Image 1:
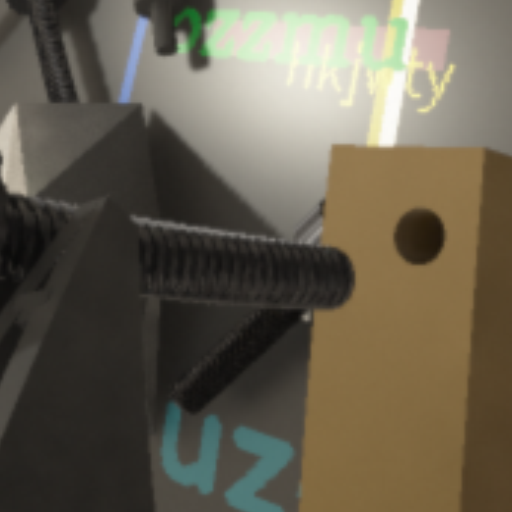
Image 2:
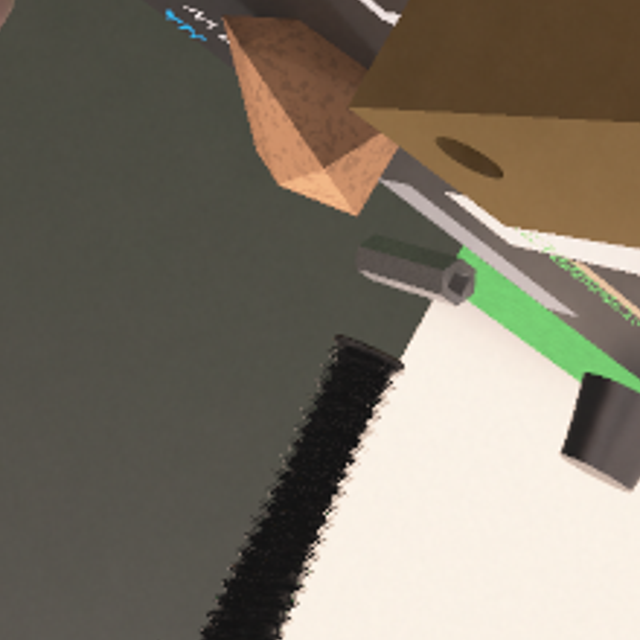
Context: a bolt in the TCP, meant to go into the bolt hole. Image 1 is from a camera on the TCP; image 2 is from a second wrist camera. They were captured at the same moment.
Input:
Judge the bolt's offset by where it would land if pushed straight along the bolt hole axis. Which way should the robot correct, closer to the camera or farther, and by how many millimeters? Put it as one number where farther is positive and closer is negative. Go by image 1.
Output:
+4 mm

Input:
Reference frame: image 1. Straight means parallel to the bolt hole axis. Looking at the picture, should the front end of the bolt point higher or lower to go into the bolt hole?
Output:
lower

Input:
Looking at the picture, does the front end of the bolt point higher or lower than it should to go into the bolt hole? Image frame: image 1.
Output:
higher

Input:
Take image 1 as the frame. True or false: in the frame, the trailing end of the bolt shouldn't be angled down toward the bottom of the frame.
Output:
True

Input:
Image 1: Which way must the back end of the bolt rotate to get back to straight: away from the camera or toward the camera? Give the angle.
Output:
Toward the camera, 4°

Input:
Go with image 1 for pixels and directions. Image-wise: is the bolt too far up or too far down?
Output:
Too far down

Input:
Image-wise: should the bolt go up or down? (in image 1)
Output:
Up

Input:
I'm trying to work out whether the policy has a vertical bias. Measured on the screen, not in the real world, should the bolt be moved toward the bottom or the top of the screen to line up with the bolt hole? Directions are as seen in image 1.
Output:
Top
